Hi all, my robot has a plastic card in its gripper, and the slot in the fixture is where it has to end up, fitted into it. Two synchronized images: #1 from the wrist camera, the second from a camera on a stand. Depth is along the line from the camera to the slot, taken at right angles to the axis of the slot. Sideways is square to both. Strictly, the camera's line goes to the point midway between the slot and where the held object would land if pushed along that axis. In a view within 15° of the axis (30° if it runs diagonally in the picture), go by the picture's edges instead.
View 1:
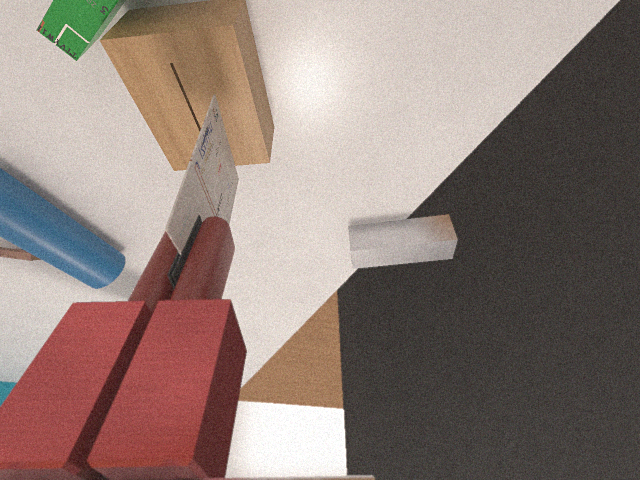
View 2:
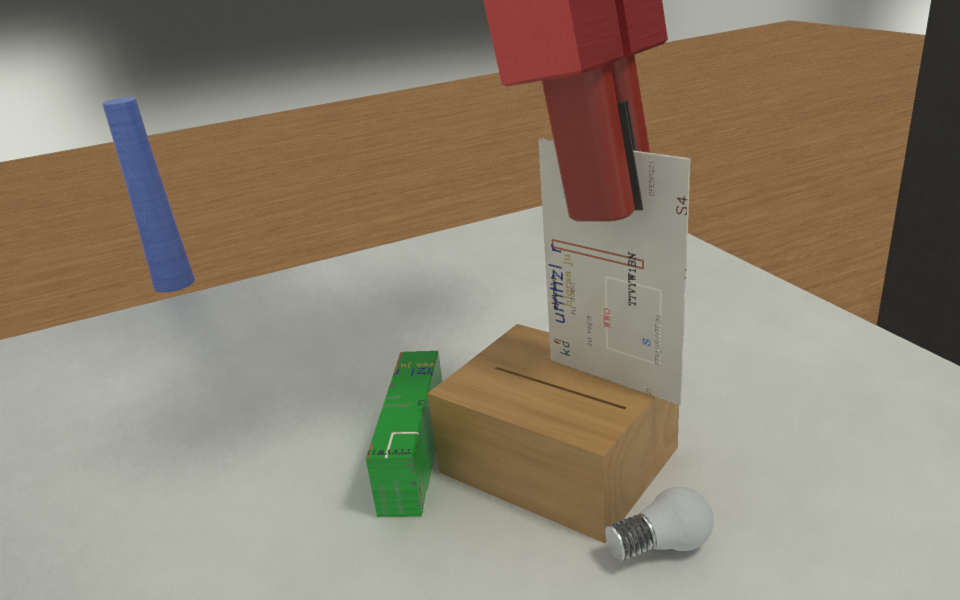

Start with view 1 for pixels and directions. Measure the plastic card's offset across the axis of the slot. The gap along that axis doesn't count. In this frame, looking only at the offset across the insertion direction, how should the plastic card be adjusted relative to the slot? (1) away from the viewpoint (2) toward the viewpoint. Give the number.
2
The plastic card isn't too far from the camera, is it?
Yes, it is.
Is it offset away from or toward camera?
Away
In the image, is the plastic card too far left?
No
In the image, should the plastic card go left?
Yes
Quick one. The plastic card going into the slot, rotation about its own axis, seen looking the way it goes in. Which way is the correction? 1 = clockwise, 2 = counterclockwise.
2
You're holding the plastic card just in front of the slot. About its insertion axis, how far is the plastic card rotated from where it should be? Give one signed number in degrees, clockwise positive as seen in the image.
+4°
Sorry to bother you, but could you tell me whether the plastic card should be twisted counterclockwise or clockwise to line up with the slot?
Counterclockwise
